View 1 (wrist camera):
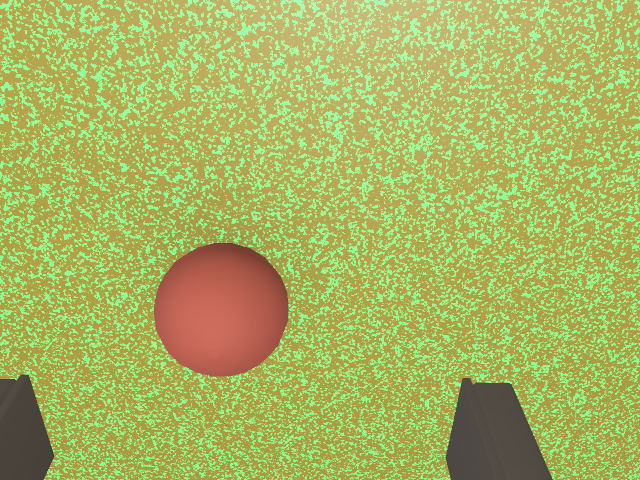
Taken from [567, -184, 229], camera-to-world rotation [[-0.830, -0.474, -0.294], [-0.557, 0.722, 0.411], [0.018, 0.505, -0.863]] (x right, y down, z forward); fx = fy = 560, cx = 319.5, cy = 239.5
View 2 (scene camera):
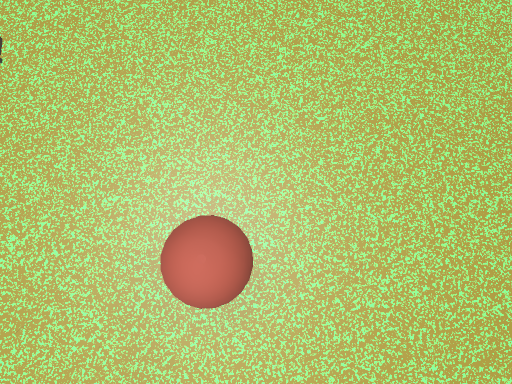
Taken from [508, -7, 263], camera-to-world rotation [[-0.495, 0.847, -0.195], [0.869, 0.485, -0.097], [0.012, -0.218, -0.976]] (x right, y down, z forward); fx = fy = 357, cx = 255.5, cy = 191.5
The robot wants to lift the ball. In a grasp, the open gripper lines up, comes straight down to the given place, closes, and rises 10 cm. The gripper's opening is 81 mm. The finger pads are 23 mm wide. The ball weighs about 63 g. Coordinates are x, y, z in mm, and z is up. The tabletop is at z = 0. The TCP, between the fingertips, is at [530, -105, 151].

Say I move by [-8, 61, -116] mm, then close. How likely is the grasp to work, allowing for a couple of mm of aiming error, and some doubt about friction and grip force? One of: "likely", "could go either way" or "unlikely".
likely
